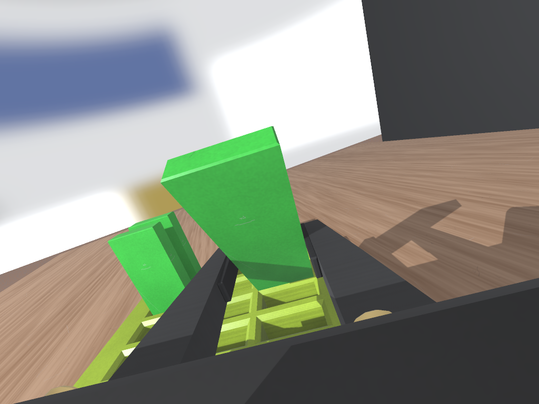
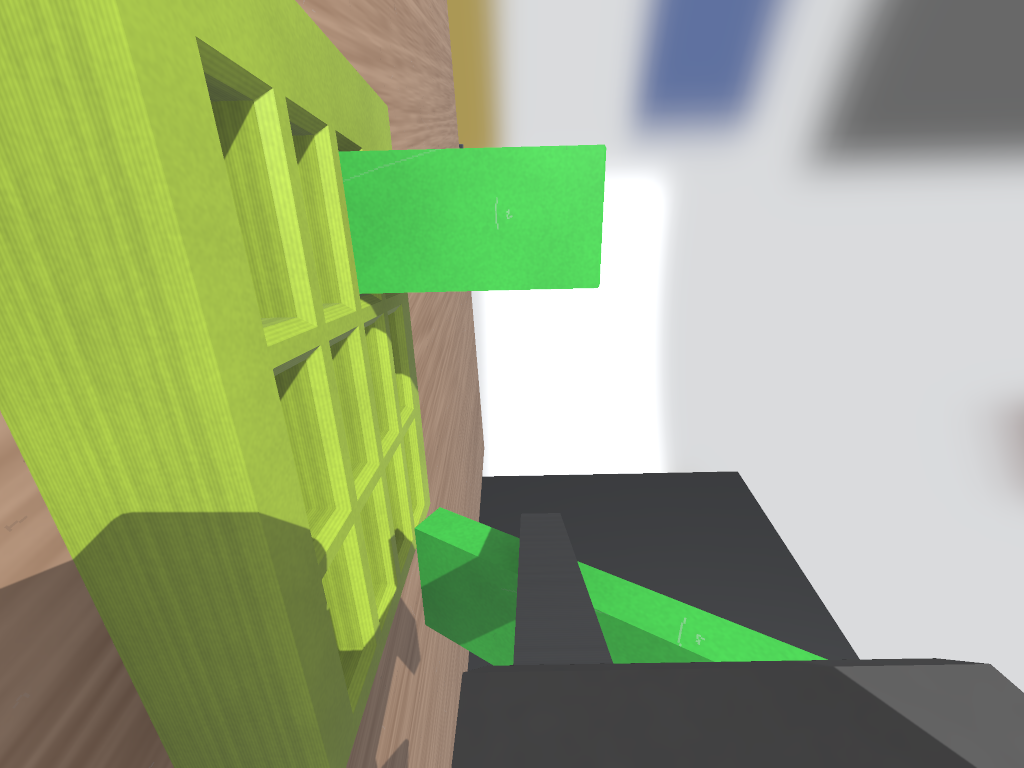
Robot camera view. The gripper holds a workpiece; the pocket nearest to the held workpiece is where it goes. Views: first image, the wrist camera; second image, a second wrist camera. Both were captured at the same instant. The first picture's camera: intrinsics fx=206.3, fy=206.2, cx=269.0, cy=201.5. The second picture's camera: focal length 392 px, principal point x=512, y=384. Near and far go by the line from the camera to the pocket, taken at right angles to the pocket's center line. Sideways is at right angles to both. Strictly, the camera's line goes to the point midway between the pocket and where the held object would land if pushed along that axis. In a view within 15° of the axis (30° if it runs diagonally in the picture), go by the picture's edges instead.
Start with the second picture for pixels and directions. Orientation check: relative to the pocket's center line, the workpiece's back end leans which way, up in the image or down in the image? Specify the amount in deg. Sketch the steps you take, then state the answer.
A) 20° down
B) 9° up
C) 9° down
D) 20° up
Tip at x=430, y=565
30 mm back along its center line: x=547, y=623
If it were straight, that would be at x=559, y=563
The difference has a component of 55.1 px down in the image
At about 5.24 px/mm, that's 55.1 / 5.24 = 10.5 mm
Its back end leans asin(10.5 / 30) = 20° that way, so its tip points up in the image
Final answer: A
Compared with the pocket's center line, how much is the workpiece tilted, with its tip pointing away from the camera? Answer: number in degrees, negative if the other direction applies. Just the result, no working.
23
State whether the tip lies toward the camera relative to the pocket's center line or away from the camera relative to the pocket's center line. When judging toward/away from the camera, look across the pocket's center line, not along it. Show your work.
The second picture: tip at x=430, y=565, pocket at x=381, y=553
The first picture: tip at x=284, y=275, pocket at x=287, y=292
Let g be the gap along the axis, d the offset away from the second picture's camera, and s the offset downward in the second picture
s ≈ 3.0 mm
In the second picture it looks 11.4 mm out along the axis: 0.95 g + 0.31 d = 11.4
In the first picture it looks 1.1 mm across the axis (right is positive): 0.79 d + 0.62 s = 1.1
Solving: g = 12.3 mm, d = -1.0 mm
Final answer: Toward
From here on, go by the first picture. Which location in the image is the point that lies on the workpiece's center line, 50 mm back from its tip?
x=252, y=217
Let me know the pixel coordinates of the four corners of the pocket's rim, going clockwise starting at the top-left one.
x=261, y=292, x=313, y=278, x=317, y=292, x=260, y=306
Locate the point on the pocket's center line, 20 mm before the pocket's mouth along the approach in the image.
x=276, y=260
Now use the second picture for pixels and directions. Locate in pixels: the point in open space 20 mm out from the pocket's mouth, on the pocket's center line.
x=464, y=551
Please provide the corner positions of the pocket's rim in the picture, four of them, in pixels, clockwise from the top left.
x=379, y=487, x=394, y=584, x=382, y=618, x=364, y=515
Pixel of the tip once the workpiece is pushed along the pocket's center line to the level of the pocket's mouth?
x=378, y=566
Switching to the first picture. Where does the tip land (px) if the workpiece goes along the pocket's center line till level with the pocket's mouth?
x=291, y=295
